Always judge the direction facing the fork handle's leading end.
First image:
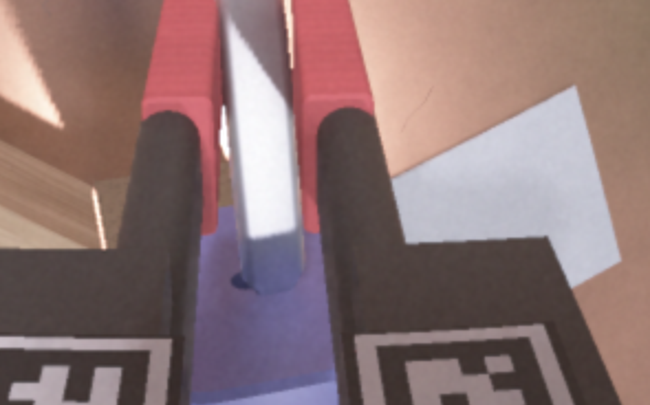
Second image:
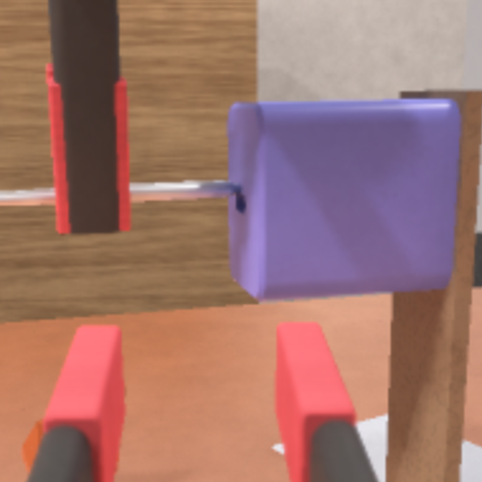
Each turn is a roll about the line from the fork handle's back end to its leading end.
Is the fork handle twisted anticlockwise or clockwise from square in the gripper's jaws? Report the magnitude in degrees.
Clockwise, 13°
